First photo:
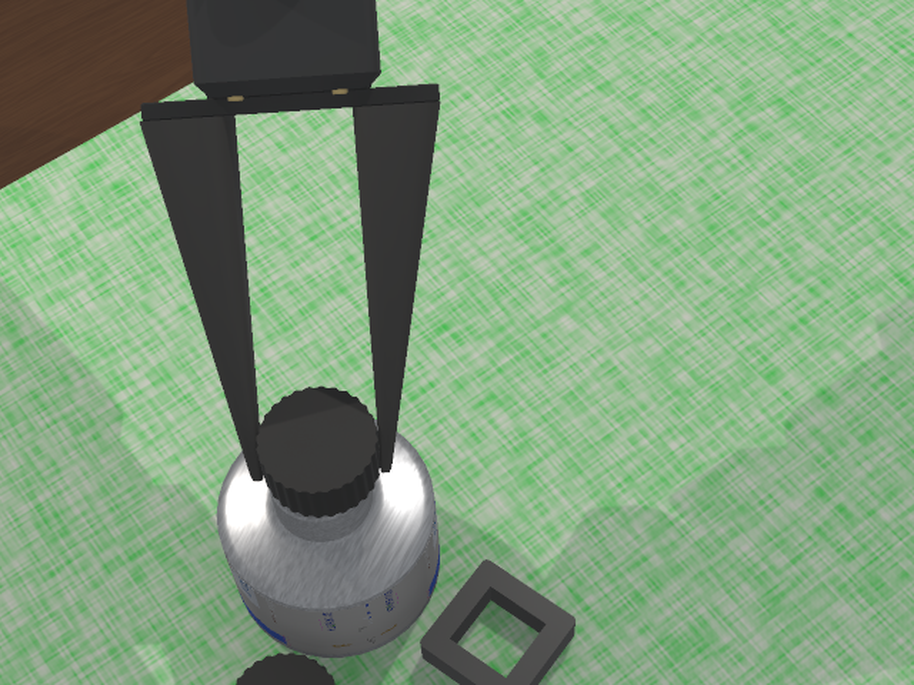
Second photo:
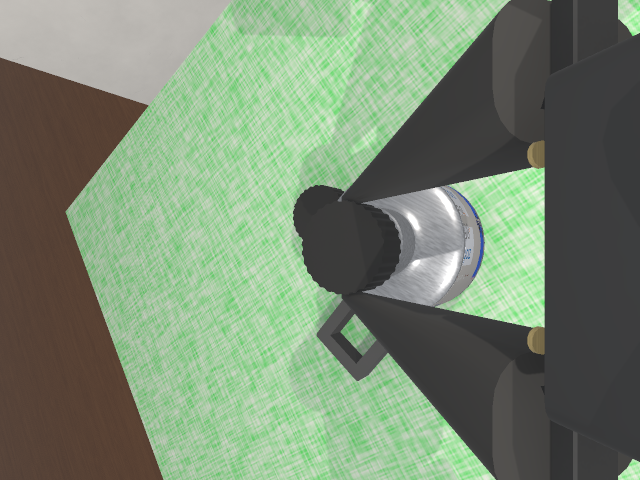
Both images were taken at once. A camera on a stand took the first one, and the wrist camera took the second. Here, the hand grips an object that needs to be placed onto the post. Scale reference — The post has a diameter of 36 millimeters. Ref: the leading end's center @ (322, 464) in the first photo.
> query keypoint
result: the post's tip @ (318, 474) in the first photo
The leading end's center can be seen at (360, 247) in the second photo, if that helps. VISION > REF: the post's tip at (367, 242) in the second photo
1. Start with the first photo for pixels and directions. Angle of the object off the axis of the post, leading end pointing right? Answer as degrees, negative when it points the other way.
0.0
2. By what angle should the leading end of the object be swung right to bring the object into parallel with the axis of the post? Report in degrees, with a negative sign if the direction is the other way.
0.0
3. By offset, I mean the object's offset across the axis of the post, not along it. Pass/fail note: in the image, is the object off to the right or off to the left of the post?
Off to the right
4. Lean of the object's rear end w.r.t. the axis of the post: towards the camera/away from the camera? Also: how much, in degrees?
0.0°
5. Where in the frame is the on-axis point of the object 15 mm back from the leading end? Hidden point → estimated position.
(318, 444)
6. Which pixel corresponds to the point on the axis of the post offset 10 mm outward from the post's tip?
(315, 461)
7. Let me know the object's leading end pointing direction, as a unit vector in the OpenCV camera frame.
[0.03, 0.52, 0.85]
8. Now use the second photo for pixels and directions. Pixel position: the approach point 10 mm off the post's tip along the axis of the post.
(358, 242)
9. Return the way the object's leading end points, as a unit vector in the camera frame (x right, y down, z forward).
[0.52, 0.00, 0.86]
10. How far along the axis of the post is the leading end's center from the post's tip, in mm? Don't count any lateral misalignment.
8 mm
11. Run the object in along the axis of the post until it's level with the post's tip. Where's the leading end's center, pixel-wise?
(367, 247)
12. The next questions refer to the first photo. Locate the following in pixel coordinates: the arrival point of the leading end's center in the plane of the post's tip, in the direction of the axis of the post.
(324, 474)
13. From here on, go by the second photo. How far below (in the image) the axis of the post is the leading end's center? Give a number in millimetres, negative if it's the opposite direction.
2
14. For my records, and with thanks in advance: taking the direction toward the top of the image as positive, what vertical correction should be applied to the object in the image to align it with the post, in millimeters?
+2 mm
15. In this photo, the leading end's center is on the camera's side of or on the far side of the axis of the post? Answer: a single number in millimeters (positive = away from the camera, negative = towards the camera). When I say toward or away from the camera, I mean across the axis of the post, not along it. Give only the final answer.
0
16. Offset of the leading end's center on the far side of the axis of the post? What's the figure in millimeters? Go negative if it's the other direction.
0
